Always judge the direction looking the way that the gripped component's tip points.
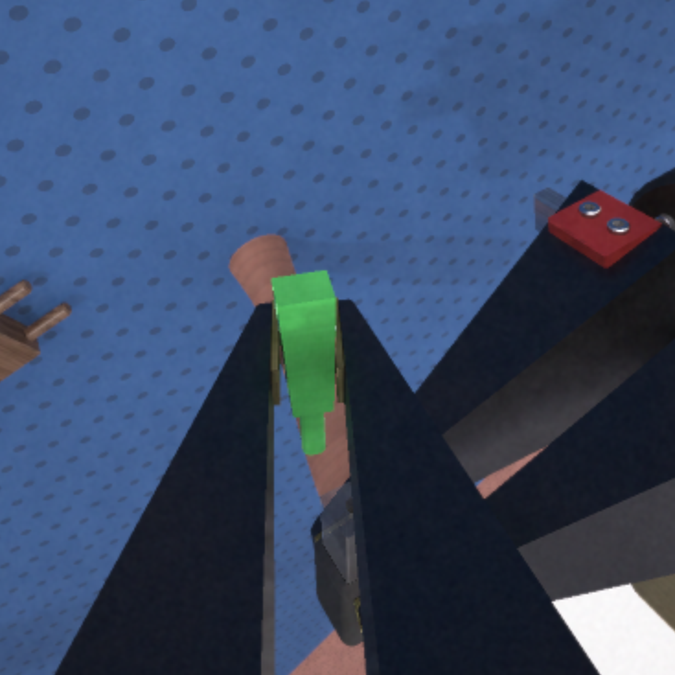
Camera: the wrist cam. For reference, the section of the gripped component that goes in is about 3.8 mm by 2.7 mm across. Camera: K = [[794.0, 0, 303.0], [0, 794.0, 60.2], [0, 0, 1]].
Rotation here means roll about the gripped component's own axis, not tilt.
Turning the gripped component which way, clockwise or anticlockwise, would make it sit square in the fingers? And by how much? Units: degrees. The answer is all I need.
Clockwise, 8°
